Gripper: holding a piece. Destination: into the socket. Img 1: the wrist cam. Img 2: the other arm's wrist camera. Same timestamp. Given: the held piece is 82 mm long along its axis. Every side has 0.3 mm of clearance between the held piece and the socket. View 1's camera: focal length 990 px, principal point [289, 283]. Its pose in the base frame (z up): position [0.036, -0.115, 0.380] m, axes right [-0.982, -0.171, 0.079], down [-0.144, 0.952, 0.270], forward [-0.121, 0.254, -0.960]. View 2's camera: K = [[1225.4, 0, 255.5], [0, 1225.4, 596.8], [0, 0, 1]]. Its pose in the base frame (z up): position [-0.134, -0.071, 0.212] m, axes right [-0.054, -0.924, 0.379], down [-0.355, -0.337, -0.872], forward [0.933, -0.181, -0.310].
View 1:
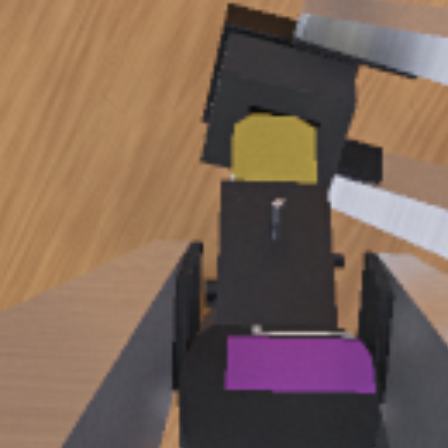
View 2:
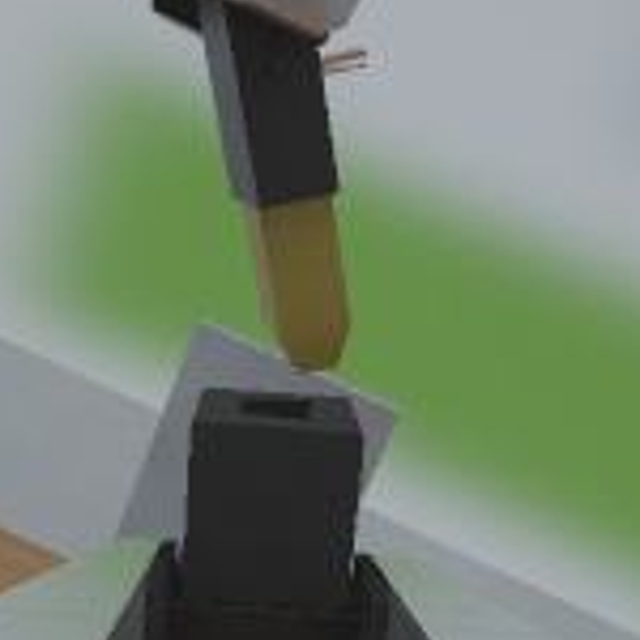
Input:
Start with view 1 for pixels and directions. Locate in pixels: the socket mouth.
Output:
[277, 133]
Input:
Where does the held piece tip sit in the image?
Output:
[272, 125]
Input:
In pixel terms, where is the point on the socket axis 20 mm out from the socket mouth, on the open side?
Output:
[273, 180]
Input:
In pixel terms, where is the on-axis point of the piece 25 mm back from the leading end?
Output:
[273, 217]
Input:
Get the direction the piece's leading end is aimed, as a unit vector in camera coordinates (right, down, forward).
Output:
[-0.02, -0.75, 0.66]
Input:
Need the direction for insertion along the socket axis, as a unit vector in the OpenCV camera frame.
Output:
[0.02, -0.55, 0.84]
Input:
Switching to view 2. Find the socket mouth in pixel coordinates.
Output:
[277, 408]
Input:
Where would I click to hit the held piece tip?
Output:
[311, 365]
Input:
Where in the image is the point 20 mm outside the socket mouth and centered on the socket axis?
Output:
[289, 244]
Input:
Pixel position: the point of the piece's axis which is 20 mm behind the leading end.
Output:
[284, 203]
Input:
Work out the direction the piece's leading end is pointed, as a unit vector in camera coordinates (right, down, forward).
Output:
[0.18, 0.90, 0.40]
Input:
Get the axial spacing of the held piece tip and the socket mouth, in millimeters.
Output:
5.4
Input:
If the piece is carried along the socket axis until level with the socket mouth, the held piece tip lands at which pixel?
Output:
[308, 408]
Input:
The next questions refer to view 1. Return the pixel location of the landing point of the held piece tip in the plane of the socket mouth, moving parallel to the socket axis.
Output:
[273, 113]
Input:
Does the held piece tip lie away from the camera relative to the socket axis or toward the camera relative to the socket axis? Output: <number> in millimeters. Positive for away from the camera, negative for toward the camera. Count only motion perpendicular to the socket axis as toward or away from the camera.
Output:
-4.2
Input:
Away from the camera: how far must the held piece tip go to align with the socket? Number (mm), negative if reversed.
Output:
4.2
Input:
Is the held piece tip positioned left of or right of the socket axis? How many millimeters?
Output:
0.9 mm left
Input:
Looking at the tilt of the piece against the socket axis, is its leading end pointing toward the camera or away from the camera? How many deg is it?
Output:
15 degrees toward
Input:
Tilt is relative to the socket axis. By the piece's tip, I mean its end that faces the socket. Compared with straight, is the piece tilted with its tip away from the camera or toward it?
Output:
It's tilted with its tip toward the camera.
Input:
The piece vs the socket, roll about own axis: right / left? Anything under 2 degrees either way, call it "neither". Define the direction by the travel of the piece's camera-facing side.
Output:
Left
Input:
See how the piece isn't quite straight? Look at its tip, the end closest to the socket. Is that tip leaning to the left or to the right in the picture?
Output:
Left
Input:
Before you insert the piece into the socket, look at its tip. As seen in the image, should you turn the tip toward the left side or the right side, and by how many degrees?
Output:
The right side, 3 degrees
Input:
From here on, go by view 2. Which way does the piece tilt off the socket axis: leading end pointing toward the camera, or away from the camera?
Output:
Away
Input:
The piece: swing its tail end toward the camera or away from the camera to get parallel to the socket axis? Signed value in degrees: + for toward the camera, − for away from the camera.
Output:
-7
